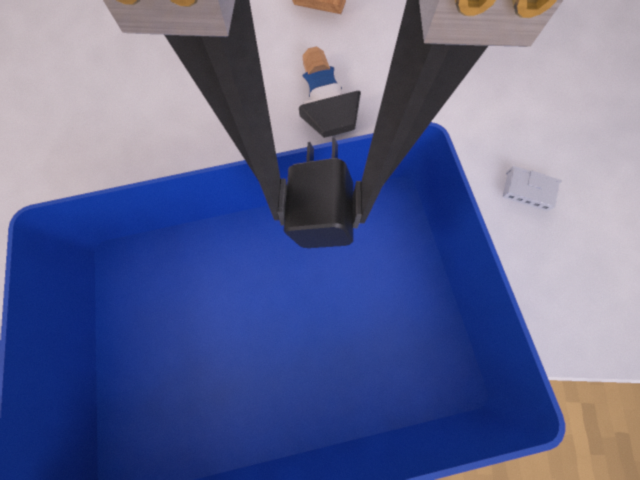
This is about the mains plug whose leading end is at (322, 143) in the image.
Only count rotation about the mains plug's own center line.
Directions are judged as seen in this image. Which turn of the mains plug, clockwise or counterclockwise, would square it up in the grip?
clockwise
